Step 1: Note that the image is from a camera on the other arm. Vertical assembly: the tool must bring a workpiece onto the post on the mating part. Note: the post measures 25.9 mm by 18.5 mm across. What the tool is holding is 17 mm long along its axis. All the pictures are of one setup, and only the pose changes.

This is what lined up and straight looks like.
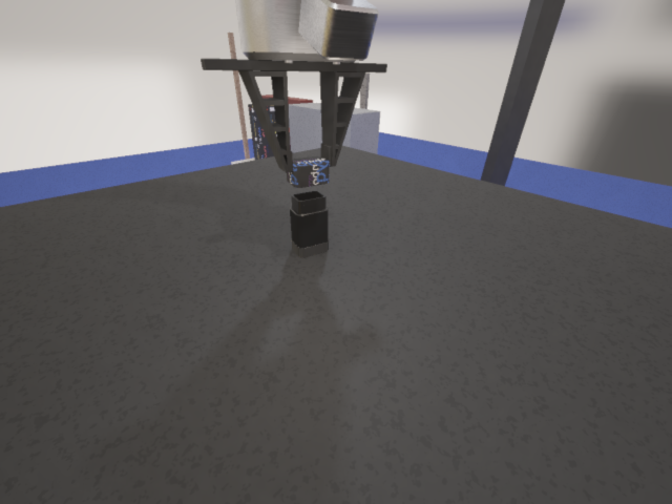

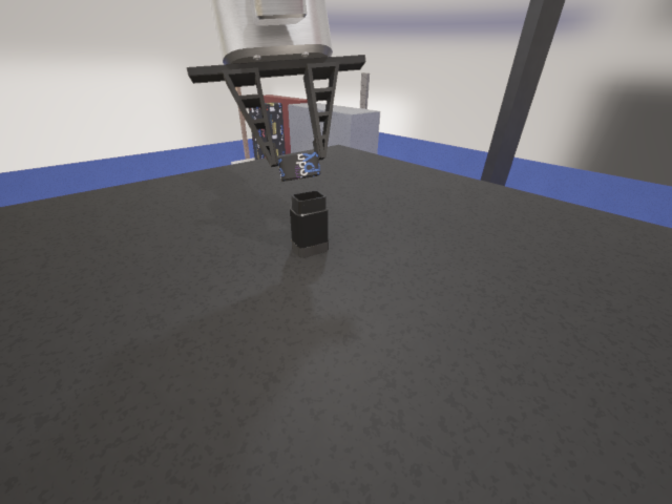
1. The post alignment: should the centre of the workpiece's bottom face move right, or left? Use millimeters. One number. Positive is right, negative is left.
+6
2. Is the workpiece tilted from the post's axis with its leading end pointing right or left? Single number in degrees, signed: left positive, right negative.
-8
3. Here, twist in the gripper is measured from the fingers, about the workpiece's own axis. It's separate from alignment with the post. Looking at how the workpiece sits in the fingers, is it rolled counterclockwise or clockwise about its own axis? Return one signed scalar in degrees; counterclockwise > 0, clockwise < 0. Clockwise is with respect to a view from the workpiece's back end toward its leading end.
0
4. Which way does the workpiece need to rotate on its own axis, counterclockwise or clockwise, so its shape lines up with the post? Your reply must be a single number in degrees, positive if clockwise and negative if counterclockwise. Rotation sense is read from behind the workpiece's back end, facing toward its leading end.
-14
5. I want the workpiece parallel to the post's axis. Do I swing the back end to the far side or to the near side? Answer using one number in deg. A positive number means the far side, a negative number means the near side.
-21
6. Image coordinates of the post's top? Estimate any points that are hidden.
[308, 195]

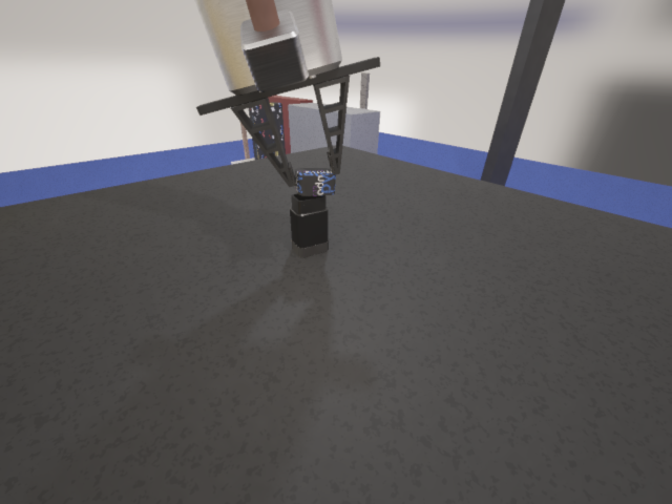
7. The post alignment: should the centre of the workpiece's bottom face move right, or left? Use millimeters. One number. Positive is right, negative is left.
-6
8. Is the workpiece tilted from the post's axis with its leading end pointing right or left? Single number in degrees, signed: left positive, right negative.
+3
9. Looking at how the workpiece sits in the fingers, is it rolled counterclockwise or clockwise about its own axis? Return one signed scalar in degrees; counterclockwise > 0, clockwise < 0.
+11
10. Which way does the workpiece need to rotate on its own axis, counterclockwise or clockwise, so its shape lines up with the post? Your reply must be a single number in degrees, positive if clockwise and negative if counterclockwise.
-12
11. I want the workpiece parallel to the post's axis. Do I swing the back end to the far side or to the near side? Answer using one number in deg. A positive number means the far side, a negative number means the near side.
-1
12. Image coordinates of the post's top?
[308, 195]
